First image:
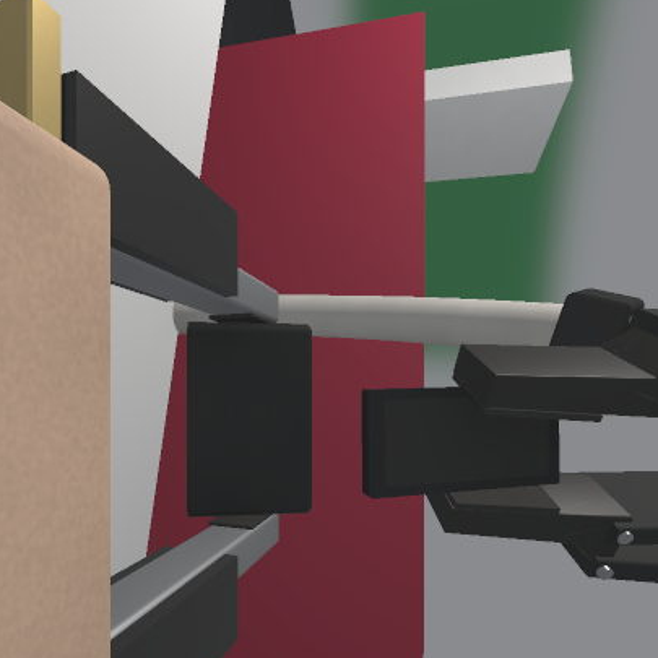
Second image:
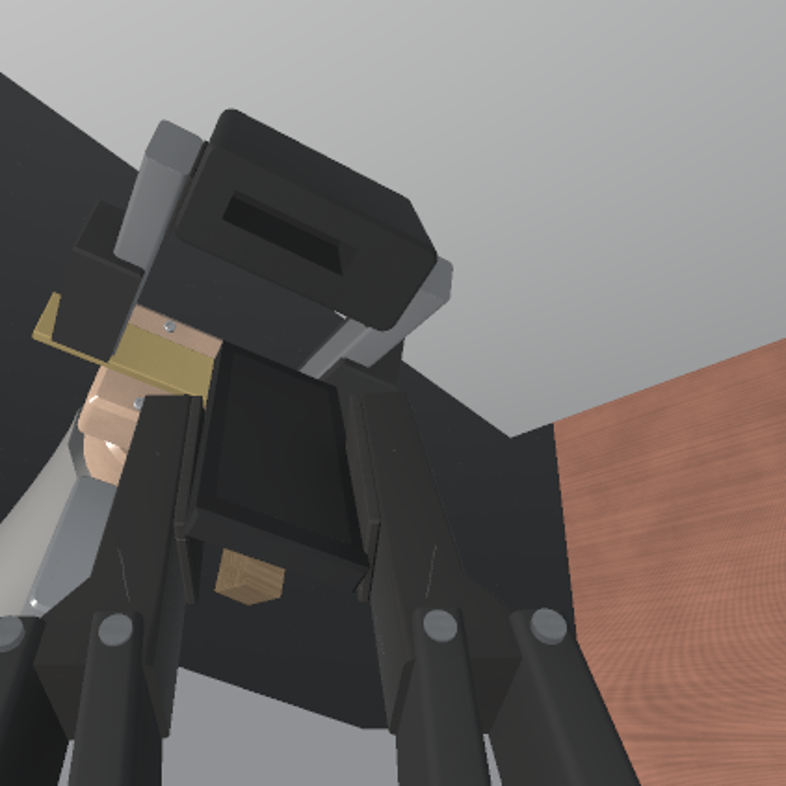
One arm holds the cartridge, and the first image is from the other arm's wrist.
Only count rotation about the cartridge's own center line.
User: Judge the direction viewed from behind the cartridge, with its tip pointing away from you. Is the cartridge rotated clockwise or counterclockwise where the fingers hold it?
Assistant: Clockwise

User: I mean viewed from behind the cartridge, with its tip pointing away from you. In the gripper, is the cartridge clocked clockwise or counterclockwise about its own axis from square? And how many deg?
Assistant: Clockwise, 25°

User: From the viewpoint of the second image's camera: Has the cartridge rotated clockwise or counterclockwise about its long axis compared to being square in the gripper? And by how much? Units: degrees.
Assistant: Clockwise, 25°
